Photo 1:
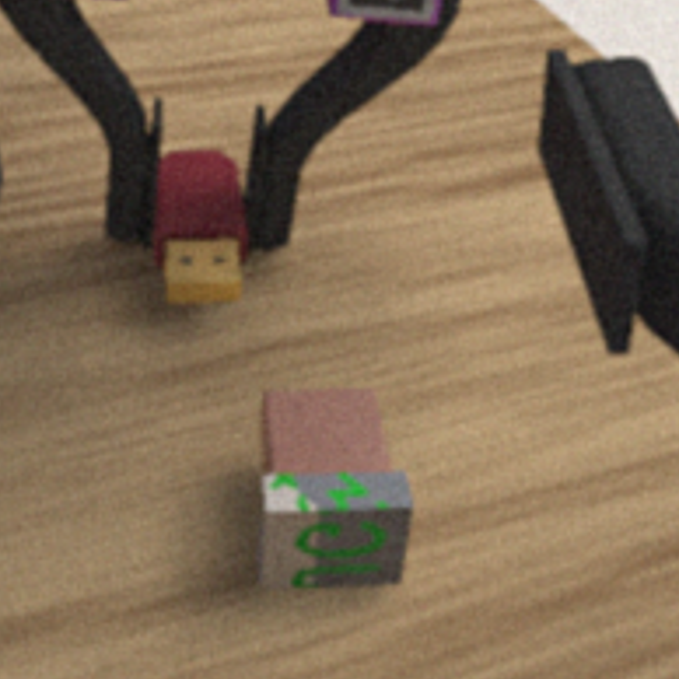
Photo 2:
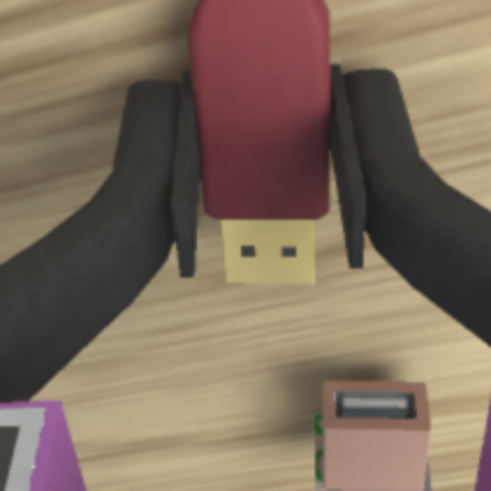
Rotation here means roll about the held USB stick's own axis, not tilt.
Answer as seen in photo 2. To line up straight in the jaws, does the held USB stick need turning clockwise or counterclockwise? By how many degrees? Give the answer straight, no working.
5 degrees counterclockwise
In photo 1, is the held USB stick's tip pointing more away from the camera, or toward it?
toward
